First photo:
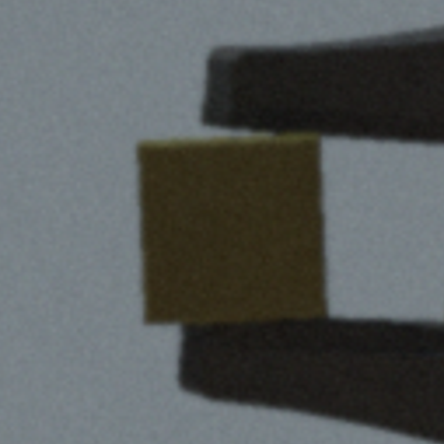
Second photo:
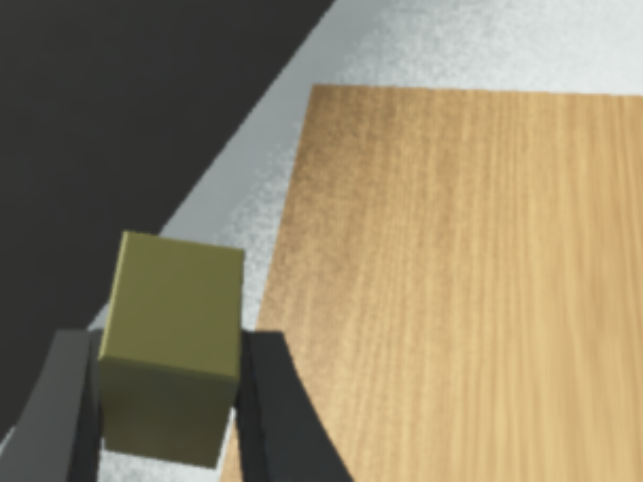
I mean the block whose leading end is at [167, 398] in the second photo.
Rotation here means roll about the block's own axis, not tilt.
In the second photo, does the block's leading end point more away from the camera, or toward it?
Away

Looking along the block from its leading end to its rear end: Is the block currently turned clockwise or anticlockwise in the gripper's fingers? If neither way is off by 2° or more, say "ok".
Anticlockwise
